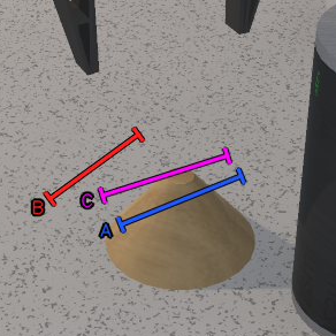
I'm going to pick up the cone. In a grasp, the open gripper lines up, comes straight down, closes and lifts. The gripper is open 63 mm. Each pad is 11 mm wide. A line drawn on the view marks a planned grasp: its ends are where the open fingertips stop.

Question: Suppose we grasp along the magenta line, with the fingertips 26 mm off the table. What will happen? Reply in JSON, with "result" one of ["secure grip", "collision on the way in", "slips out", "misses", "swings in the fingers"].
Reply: {"result": "slips out"}
